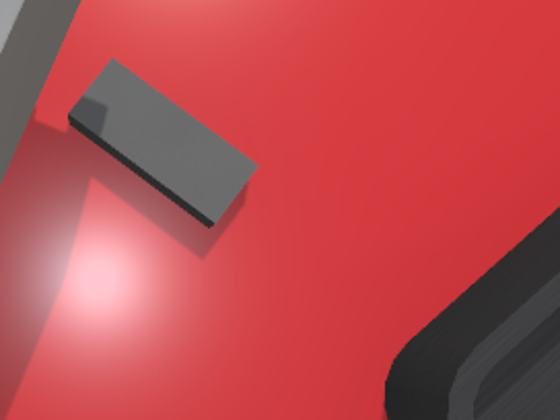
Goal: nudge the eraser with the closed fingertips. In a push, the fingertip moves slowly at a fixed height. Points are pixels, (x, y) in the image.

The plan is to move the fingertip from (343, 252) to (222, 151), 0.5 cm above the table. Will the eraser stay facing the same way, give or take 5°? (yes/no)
no
